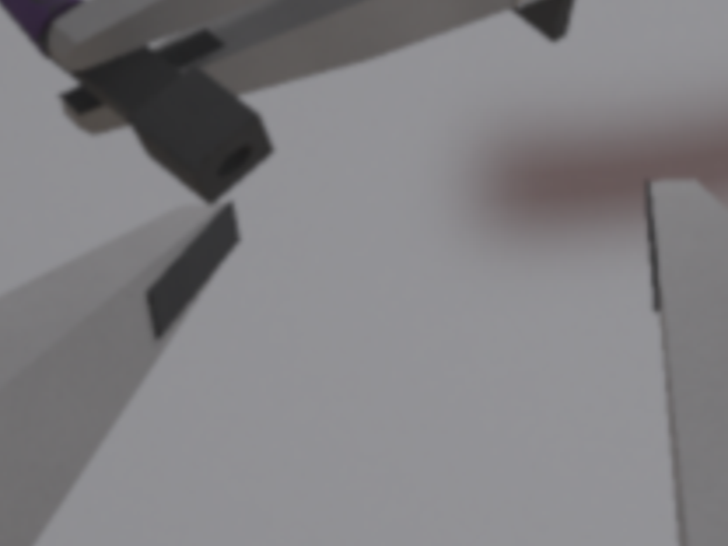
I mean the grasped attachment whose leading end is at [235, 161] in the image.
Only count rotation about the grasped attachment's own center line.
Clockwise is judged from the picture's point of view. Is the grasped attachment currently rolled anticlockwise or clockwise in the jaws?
anticlockwise

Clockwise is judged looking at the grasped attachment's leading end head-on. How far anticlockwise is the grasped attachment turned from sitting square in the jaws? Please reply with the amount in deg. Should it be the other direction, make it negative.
14
